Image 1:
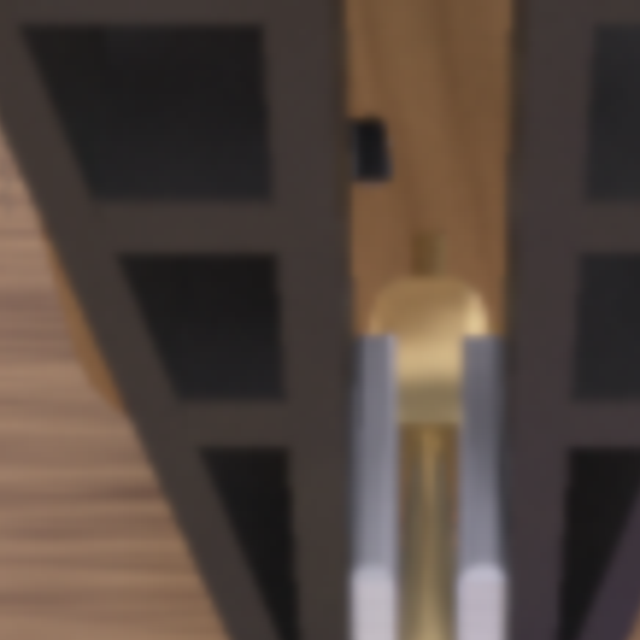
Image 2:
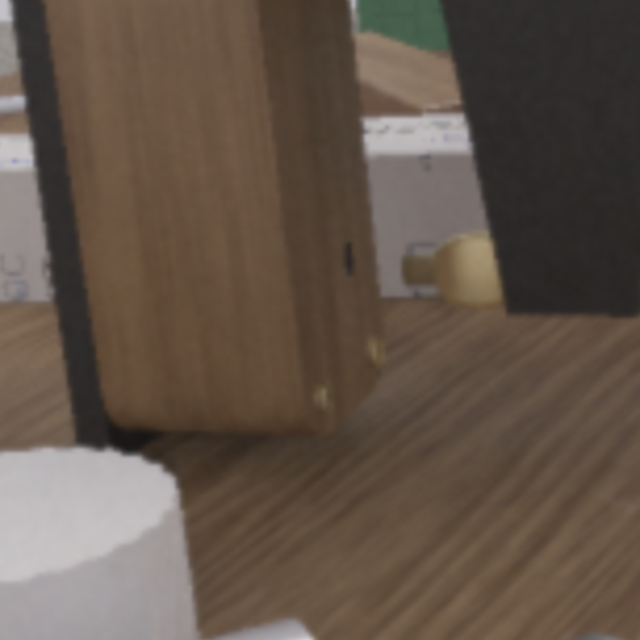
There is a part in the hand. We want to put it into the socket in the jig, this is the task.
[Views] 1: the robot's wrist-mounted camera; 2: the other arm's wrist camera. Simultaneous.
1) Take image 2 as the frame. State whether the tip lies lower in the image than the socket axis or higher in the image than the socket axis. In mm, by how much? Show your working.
Tip at (404, 270), socket at (348, 259)
Gap along the axis ≈ 6.5 mm
Pushed straight in, it lands at (359, 270)
Its miss has a component of 10.6 px down in the image
Scale that way ≈ 7.43 px/mm
Offset = 10.6 / 7.43 = 1.4 mm
=> 1.4 mm lower

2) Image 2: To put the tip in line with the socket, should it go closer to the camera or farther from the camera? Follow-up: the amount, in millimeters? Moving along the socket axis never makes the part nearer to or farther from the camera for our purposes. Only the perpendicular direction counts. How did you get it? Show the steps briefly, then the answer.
Image 2: tip at (404, 270), socket at (348, 259)
Image 1: tip at (428, 259), socket at (368, 150)
Let g be the gap along the axis, d the offset away from image 2's camera, and s the offset downward in image 2
s ≈ 1.4 mm
In image 2 it looks 7.4 mm out along the axis: 0.93 g + 0.37 d = 7.4
In image 1 it looks 3.5 mm across the axis (right is positive): 0.99 d - 0.13 s = 3.5
Solving: g = 6.5 mm, d = 3.7 mm
=> 3.7 mm closer
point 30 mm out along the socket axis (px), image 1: (363, 539)
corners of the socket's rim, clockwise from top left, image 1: (341, 119), (384, 115), (394, 181), (353, 185)
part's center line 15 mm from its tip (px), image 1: (428, 451)
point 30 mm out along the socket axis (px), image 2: (568, 258)
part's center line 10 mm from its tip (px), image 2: (475, 269)
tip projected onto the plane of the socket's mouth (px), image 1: (428, 180)

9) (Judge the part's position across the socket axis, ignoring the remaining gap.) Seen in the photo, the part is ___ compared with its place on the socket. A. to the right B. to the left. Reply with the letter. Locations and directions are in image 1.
A

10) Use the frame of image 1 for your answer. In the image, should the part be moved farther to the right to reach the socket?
No

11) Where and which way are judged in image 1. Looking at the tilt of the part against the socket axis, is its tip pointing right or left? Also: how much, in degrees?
0 degrees
